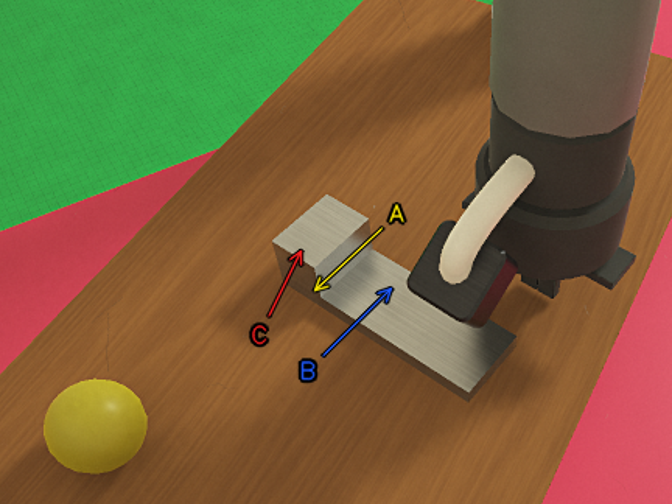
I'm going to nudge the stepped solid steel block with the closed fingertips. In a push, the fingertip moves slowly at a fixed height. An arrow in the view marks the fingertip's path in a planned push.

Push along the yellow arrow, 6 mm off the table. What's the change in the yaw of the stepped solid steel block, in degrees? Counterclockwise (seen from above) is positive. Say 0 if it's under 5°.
30
